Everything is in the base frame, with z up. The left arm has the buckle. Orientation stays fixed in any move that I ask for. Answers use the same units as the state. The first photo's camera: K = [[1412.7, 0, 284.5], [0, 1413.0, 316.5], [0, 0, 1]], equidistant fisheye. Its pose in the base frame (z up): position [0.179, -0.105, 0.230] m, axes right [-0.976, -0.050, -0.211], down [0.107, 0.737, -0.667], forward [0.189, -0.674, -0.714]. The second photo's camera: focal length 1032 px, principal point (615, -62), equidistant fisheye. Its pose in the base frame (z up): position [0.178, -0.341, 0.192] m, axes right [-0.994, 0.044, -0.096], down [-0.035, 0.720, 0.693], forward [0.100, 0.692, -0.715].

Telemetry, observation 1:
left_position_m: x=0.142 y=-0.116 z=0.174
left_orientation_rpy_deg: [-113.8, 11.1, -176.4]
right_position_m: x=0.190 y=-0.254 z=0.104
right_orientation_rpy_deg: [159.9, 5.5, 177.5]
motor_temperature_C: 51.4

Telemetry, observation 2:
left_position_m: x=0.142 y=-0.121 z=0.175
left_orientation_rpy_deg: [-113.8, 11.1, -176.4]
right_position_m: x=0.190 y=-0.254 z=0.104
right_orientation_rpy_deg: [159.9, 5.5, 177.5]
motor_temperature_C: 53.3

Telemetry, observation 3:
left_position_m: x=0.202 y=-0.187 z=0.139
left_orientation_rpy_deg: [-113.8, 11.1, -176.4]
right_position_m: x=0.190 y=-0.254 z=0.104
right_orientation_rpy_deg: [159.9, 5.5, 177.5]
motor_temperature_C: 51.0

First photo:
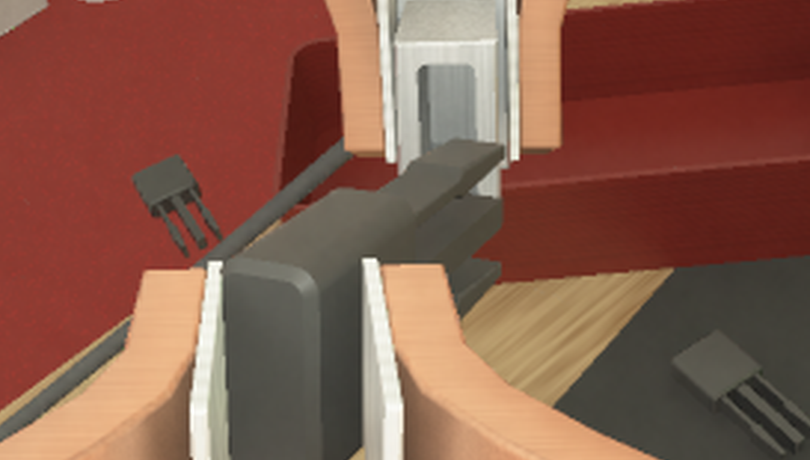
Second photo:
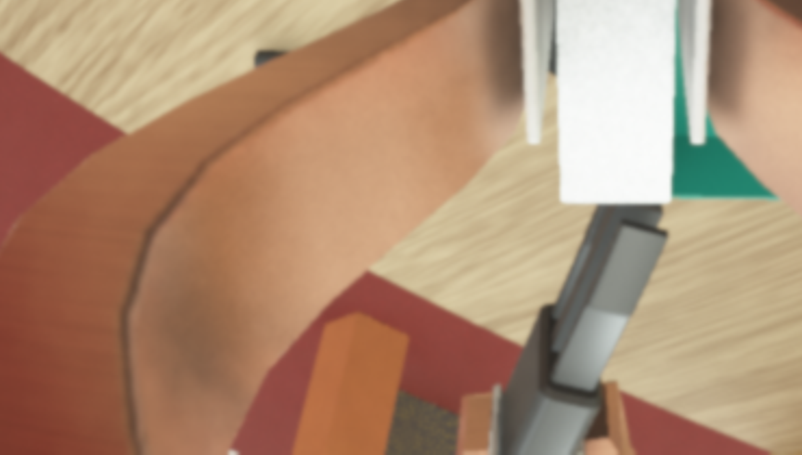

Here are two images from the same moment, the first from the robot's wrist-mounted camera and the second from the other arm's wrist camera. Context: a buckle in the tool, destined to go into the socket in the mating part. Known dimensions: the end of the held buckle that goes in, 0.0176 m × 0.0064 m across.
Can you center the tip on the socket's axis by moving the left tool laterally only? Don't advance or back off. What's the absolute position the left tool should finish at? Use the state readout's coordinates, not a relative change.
x=0.205 y=-0.189 z=0.144

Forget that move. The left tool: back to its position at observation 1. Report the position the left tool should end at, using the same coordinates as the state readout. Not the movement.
x=0.142 y=-0.116 z=0.174
